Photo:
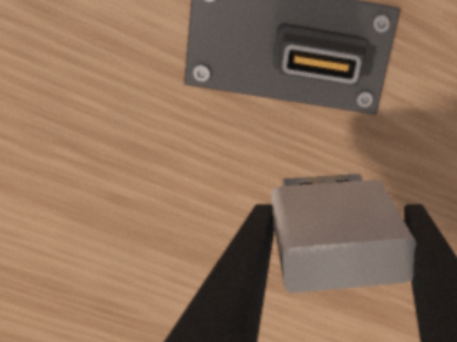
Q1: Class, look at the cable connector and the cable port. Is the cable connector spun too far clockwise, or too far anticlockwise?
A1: anticlockwise
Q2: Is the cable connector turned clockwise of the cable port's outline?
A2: No.
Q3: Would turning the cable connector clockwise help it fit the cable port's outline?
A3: Yes.
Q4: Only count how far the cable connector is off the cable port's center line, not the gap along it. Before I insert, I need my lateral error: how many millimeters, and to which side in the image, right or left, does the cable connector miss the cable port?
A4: 6.0 mm, left
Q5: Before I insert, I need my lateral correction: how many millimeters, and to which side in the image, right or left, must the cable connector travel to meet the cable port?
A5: 6.0 mm, right
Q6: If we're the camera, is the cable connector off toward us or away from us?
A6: away from us
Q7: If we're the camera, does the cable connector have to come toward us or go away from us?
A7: toward us
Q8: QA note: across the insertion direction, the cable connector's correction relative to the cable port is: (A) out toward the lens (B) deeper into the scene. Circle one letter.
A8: A
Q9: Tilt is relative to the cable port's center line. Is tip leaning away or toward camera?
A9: away
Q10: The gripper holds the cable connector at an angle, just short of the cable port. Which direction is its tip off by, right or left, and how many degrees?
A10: Left, 4.9 degrees
